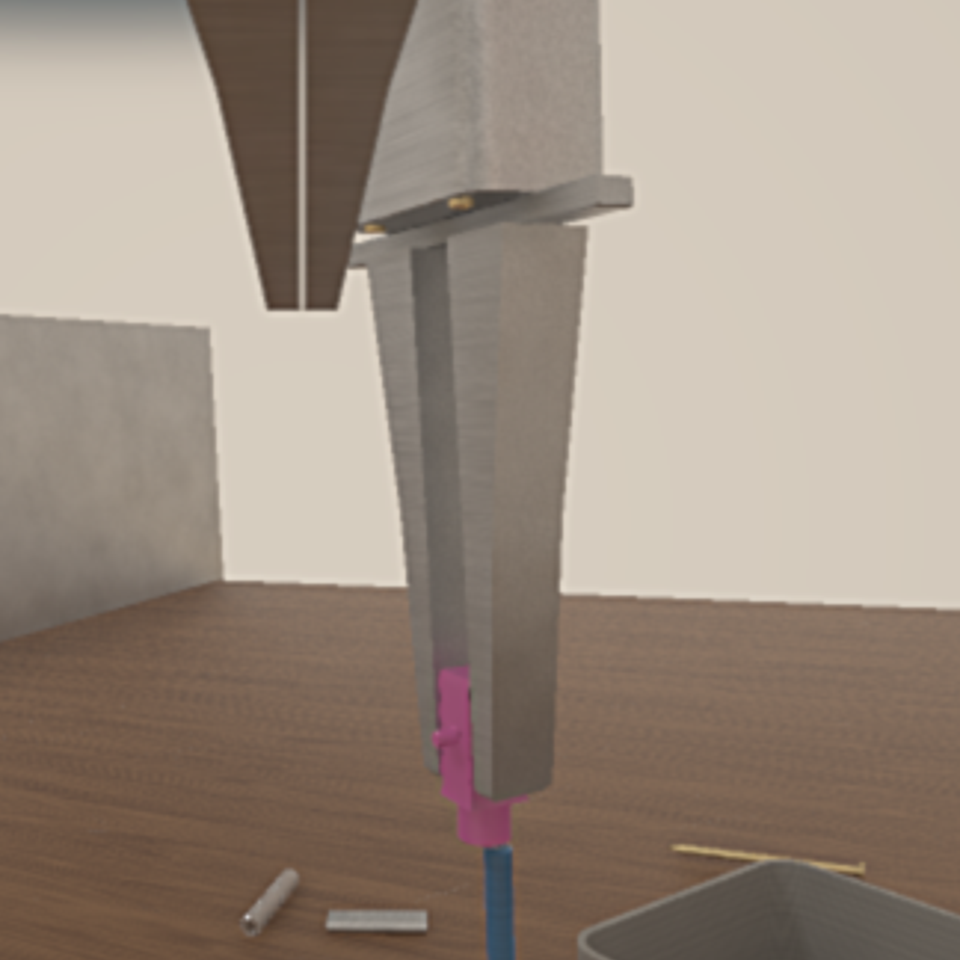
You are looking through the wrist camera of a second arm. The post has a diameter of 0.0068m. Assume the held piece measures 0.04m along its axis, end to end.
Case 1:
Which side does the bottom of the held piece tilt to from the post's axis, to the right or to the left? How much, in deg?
1 degree left
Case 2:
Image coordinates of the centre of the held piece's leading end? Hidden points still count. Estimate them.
[484, 837]
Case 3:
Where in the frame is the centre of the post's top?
[497, 845]
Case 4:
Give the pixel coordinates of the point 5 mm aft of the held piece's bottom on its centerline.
[484, 816]
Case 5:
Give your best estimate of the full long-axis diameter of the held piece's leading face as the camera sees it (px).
53
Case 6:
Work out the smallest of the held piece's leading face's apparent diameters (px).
20
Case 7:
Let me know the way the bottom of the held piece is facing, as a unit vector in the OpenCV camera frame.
[0.03, 0.99, 0.10]
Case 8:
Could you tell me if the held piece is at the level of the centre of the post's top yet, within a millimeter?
No
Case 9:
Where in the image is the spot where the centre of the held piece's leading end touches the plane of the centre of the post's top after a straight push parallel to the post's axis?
[485, 848]
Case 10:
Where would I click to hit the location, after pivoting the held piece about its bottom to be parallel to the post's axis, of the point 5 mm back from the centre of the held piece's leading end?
[484, 816]
